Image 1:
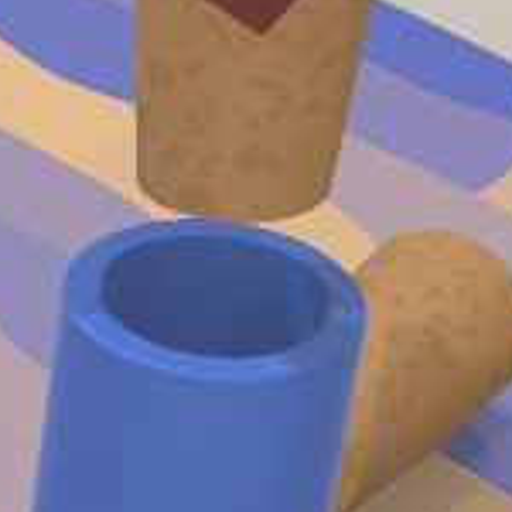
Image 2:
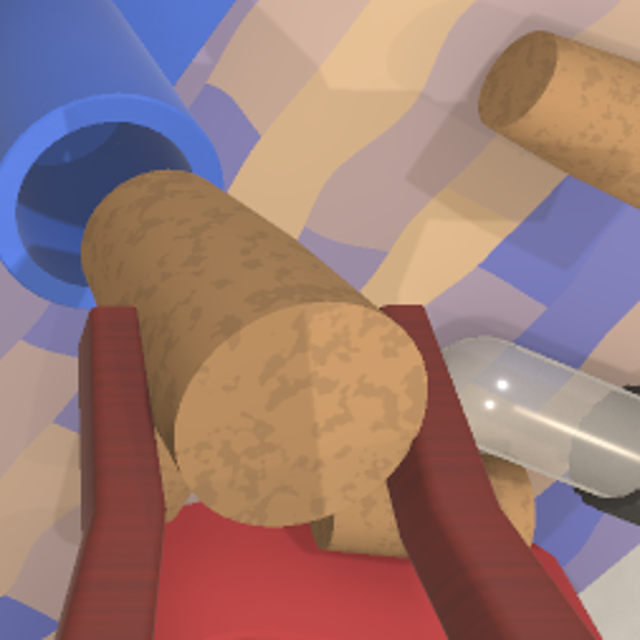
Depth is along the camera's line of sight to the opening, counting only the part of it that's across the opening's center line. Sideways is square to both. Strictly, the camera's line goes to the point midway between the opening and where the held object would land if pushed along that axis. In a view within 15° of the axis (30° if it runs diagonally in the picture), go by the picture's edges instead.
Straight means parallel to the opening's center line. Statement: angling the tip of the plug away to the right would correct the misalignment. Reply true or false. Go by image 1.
false
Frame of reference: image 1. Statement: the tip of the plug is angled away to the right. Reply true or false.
true
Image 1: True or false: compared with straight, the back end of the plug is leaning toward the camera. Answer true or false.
false
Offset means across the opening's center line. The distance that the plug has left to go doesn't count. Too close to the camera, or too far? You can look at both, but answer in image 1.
Too far.
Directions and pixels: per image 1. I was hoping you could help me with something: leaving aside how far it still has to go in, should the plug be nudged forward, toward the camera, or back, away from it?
forward
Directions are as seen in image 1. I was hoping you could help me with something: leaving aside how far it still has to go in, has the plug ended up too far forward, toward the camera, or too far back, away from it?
back
